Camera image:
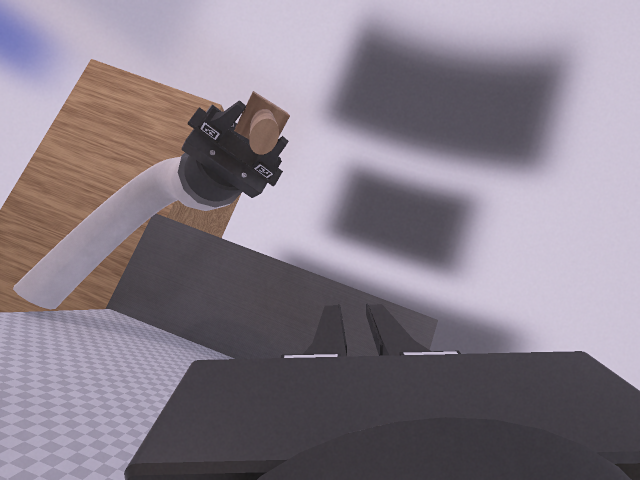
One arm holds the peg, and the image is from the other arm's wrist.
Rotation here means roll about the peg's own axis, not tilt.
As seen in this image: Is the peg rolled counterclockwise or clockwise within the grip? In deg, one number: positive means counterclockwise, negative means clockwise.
9
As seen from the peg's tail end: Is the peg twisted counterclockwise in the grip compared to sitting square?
no
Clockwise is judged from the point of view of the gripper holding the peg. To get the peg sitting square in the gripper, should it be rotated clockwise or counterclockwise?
counterclockwise
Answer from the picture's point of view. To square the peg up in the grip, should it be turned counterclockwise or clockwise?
clockwise
